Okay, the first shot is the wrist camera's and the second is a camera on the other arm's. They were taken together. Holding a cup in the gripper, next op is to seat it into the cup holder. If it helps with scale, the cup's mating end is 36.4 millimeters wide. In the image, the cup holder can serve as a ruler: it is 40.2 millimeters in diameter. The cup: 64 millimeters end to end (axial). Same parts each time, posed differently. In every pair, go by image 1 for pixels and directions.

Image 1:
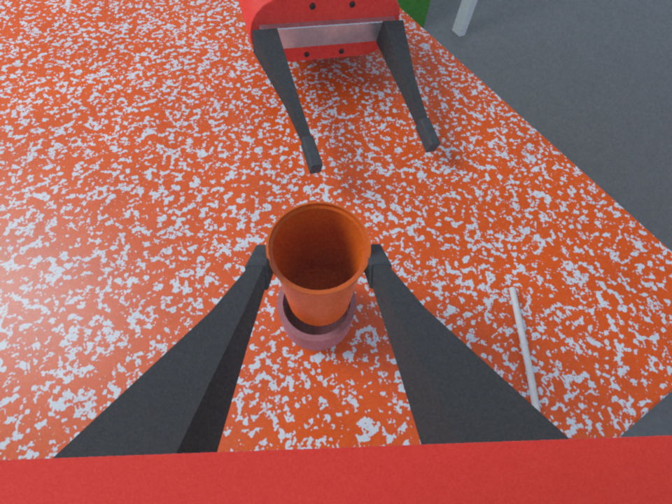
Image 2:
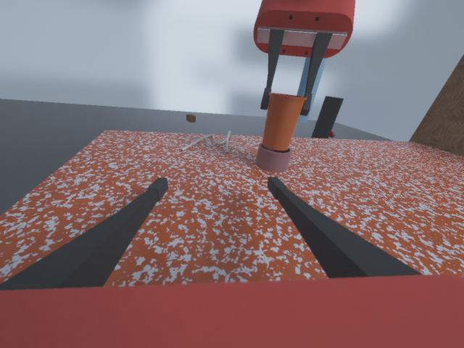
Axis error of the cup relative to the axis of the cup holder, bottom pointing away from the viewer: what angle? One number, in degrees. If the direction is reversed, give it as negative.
0.0

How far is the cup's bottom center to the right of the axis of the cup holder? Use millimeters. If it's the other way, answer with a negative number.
1.6

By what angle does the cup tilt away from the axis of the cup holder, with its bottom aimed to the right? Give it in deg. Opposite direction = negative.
0.0
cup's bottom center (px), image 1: [319, 295]

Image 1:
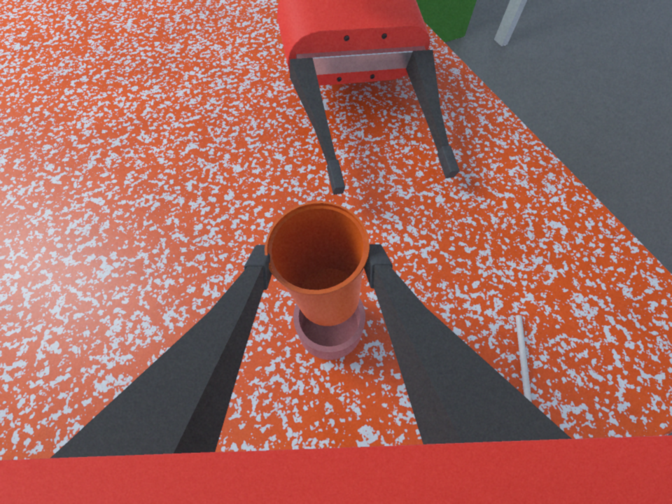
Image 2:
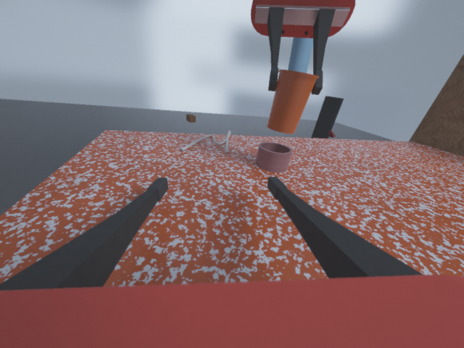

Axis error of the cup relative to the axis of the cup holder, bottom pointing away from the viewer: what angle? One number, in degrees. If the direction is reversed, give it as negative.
-0.3

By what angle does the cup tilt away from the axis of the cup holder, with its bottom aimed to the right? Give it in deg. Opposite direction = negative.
3.6
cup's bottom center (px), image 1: [328, 295]

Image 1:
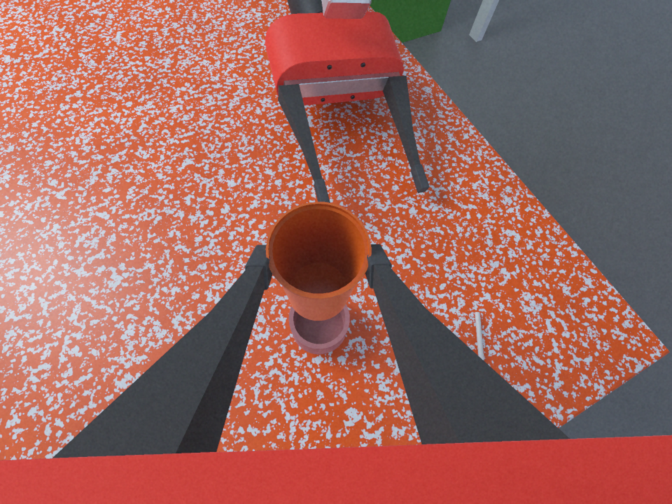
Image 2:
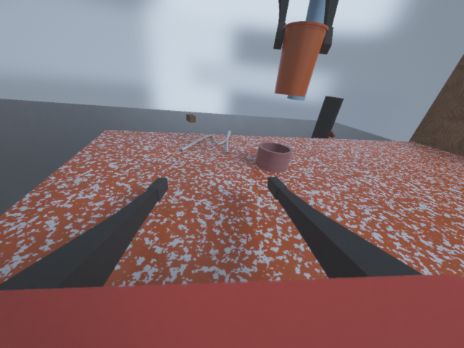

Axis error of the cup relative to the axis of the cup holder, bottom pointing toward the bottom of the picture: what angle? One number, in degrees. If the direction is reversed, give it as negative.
-2.0

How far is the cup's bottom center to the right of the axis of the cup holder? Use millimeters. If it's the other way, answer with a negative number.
-0.6

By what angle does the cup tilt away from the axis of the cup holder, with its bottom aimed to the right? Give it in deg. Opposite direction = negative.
-0.3
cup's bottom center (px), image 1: [318, 290]

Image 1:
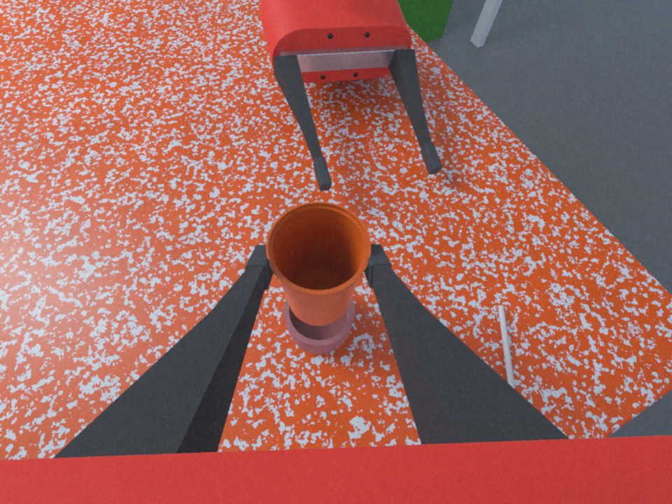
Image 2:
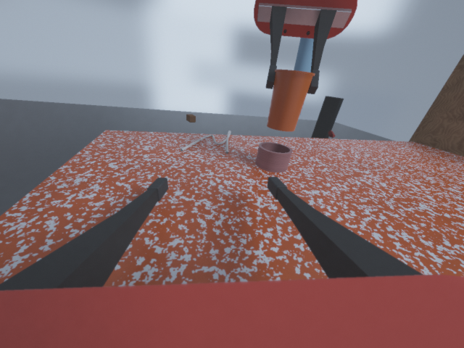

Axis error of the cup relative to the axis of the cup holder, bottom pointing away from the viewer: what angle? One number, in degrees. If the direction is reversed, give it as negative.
0.0

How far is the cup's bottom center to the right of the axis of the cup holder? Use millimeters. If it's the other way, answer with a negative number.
0.0

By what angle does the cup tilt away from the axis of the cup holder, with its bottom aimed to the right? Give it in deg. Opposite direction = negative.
0.0
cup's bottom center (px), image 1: [319, 295]

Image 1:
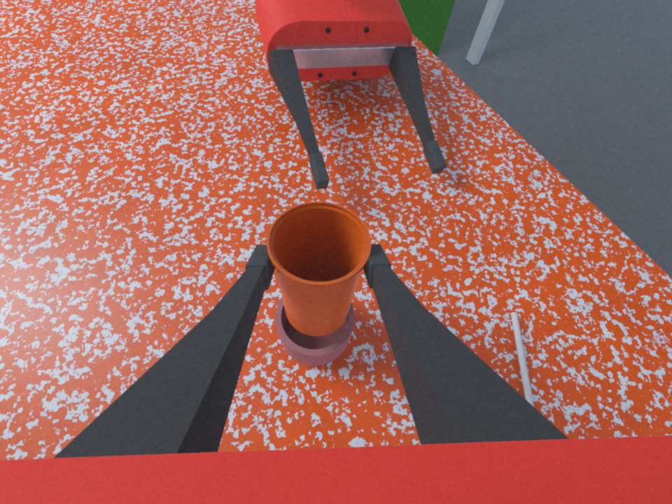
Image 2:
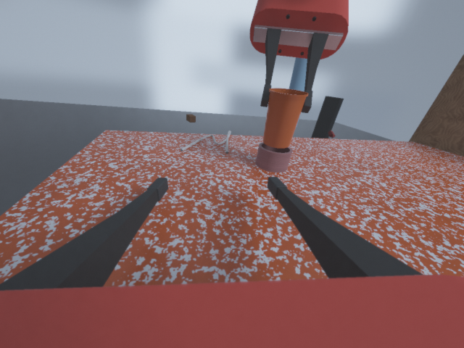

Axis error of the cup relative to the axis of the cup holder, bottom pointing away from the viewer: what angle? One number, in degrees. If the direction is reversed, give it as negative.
-5.7

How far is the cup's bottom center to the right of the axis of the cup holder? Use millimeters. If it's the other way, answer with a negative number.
1.2

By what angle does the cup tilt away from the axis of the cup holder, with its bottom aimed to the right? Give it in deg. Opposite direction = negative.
-1.0
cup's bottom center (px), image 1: [317, 306]
